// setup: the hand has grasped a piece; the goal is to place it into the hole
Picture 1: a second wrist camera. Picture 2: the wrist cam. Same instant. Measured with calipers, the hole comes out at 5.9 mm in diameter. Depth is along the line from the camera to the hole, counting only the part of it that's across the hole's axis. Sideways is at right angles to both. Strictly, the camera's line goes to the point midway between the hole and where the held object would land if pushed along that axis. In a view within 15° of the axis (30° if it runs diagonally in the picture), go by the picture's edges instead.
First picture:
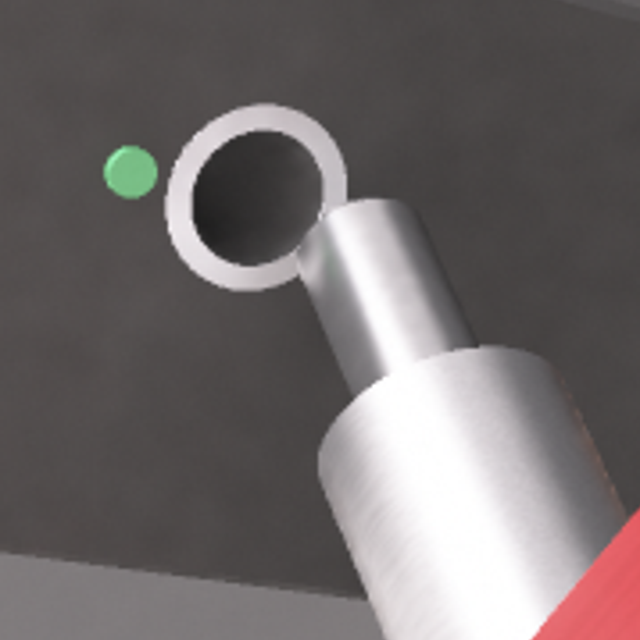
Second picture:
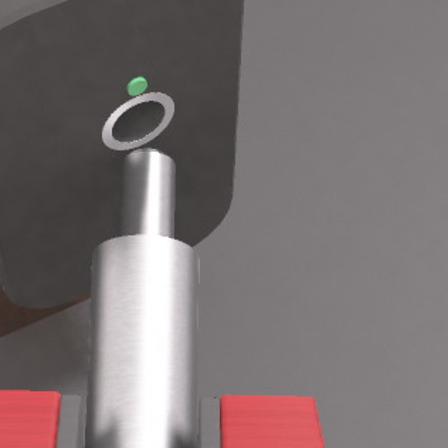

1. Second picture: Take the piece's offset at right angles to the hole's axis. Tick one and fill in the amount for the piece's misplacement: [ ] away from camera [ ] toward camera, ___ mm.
Away from camera, 3 mm
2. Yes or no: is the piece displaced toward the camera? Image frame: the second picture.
No
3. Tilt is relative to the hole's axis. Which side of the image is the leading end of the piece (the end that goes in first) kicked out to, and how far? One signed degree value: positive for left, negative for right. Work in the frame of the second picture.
-28.2°
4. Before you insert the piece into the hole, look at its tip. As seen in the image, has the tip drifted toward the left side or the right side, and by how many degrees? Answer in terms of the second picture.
The right side, 28.2 degrees
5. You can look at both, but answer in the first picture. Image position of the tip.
[354, 229]
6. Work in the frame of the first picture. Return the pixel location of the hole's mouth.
[257, 198]
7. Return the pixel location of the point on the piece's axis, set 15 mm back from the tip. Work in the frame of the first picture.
[478, 511]
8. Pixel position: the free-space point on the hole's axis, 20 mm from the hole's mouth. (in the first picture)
[477, 372]
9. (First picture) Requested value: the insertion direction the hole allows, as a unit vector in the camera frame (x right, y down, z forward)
[-0.54, -0.44, 0.72]
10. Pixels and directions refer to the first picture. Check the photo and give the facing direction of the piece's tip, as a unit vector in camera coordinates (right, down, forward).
[-0.39, -0.81, 0.43]
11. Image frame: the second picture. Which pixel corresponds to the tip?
[148, 157]
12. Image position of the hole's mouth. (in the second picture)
[138, 121]
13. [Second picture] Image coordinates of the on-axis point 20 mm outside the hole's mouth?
[232, 281]
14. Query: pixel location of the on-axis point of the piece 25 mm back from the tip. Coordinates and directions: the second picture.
[142, 393]
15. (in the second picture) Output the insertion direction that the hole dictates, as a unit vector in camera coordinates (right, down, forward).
[-0.46, -0.82, 0.33]
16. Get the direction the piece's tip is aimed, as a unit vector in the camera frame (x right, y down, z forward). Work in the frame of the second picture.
[0.00, -0.96, 0.30]
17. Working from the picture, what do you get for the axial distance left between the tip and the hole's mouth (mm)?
2 mm
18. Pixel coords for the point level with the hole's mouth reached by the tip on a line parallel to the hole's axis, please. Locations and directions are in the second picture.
[139, 143]
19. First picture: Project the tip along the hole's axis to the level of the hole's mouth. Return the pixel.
[334, 214]
